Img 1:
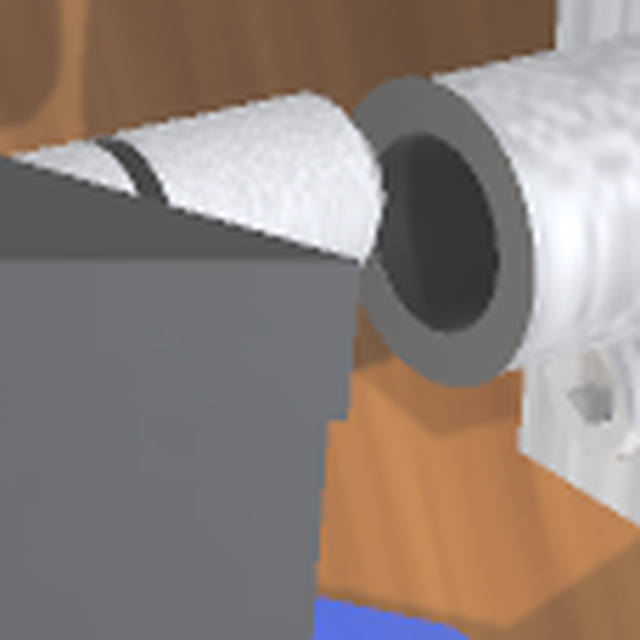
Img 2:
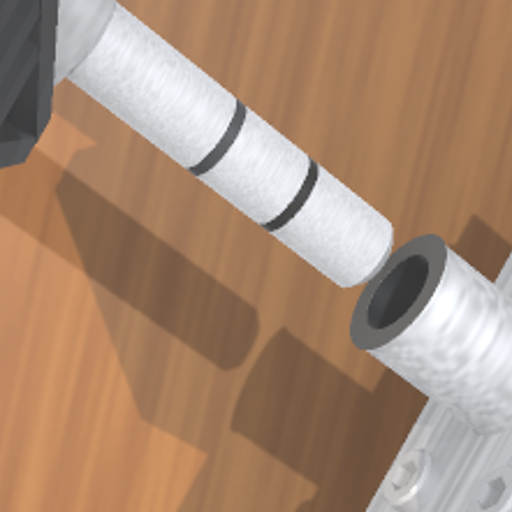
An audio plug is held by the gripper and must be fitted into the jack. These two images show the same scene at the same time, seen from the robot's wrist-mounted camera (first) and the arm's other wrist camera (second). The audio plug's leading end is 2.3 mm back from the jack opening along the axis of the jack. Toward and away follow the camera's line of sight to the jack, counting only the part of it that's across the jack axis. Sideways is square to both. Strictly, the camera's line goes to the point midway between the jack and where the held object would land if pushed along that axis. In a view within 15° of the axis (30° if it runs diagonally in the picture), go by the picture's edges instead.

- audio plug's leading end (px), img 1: x=342, y=180
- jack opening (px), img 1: x=433, y=232
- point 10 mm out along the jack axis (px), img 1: x=190, y=289
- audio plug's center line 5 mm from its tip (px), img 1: x=221, y=208
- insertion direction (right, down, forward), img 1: [0.89, -0.17, 0.43]
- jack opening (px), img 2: x=397, y=292
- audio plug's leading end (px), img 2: x=372, y=260
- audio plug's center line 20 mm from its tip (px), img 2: x=183, y=112
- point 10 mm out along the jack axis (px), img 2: x=306, y=221
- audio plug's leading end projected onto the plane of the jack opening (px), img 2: x=392, y=275
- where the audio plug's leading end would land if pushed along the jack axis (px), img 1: x=396, y=168

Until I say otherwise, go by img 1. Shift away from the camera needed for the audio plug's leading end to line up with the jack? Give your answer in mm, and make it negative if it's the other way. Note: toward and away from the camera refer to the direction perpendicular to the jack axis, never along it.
-1.2

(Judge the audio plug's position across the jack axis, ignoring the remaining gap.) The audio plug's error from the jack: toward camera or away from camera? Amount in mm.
Away from camera, 1.2 mm.
